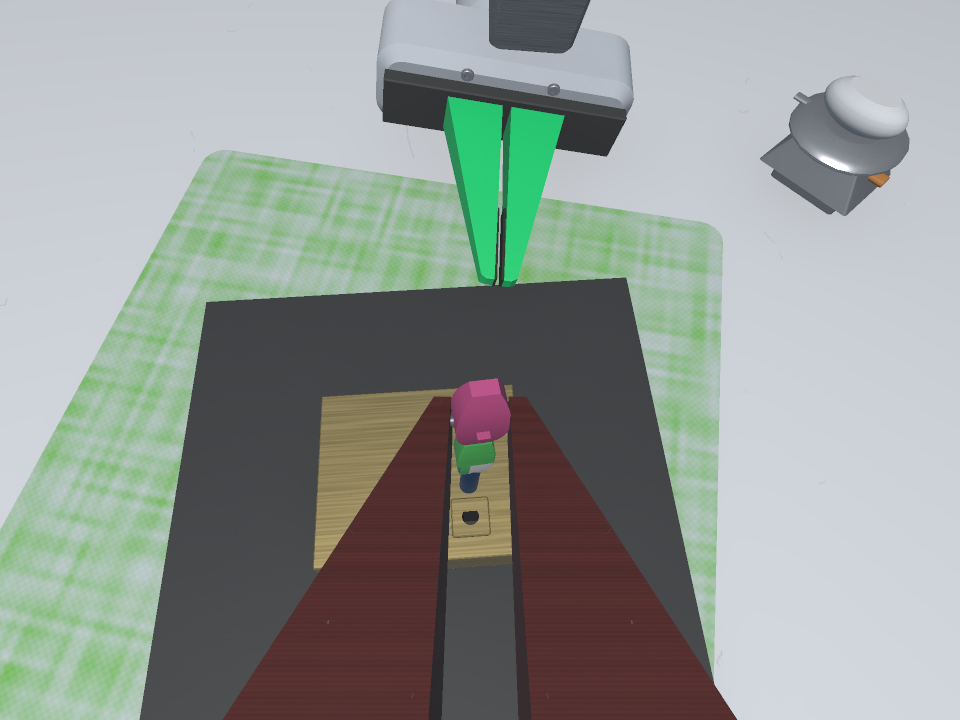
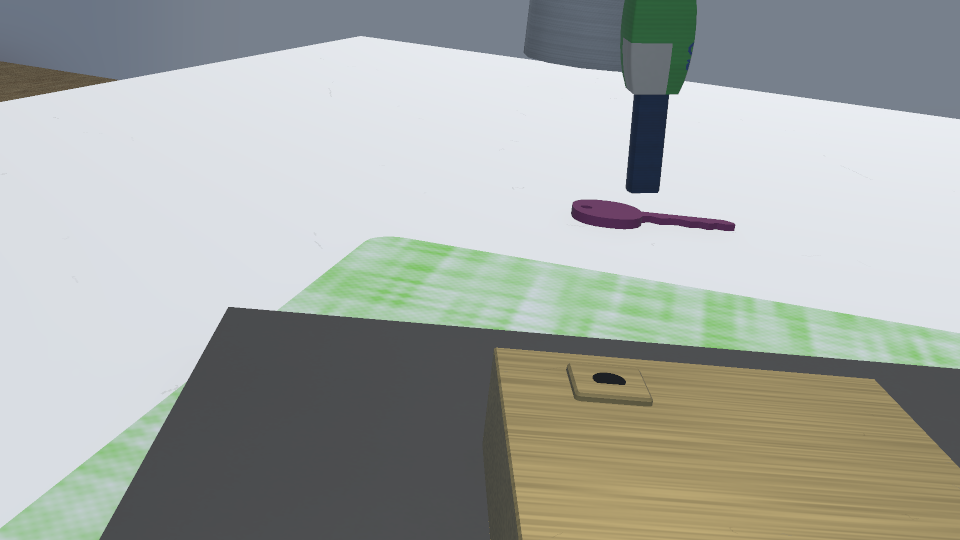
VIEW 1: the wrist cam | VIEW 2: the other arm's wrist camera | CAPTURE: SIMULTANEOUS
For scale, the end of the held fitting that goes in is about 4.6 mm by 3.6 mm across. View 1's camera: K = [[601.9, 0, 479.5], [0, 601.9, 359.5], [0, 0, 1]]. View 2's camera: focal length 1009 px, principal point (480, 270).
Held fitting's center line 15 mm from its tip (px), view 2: (652, 80)
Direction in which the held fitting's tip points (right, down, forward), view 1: [-0.07, 0.52, 0.85]
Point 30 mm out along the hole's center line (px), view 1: (468, 489)
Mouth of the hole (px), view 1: (470, 516)
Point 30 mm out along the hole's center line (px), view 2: (641, 180)
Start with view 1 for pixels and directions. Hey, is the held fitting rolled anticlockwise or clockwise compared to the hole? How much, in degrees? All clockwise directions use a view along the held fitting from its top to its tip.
6 deg anticlockwise
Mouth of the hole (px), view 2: (609, 379)
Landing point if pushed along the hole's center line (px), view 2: (610, 383)
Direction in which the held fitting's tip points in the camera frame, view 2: [-0.03, 0.92, 0.39]
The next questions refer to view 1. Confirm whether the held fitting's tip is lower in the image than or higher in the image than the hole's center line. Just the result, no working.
Higher
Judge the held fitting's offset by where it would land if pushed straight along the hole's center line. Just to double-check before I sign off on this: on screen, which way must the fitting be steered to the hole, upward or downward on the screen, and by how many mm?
Downward, 1.4 mm
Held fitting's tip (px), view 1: (468, 485)
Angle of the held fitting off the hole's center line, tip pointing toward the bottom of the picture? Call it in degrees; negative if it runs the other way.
5
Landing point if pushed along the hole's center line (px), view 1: (470, 511)
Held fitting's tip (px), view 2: (642, 190)
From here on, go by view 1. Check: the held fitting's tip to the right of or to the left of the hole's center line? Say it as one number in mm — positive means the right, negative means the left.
-0.1
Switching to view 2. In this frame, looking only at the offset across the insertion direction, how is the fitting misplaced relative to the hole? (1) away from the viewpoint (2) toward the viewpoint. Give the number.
2
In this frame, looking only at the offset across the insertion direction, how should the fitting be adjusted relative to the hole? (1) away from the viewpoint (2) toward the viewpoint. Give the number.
1
